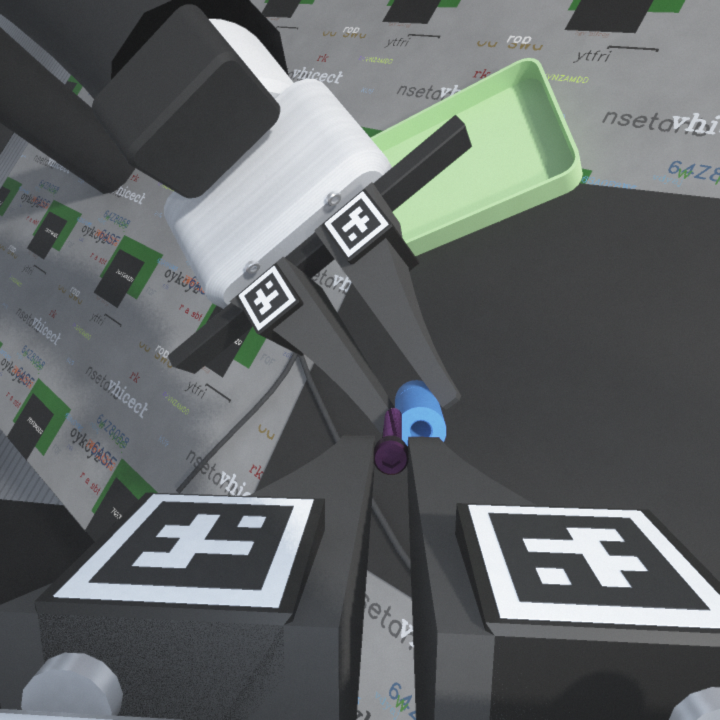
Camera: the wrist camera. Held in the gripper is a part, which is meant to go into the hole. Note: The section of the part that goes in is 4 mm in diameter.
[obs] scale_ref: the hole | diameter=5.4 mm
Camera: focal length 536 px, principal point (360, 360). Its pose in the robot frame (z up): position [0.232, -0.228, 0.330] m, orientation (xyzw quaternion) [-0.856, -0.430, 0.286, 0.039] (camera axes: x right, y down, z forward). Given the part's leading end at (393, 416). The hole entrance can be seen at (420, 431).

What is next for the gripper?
Tilt the part's rear end 4° to the far side, pivoting on its tip. Move the part 6.2 mm right and 8.1 mm to the far side. Then push it straight in.

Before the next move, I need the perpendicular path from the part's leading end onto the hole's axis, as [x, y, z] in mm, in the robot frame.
[8.0, 0.3, -6.4]

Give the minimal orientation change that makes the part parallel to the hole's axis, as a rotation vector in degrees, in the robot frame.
[1, 3, -1]

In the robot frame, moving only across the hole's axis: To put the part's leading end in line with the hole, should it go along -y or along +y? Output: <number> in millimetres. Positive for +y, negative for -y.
0.3
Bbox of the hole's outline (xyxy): [409, 421, 431, 441]
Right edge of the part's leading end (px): (402, 415)
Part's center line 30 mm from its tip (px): (390, 458)
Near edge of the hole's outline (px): (419, 421)
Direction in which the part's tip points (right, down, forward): [0.08, -0.14, 0.99]
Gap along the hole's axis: 11.6 mm
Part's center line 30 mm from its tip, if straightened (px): (393, 468)
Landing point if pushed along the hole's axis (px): (393, 401)
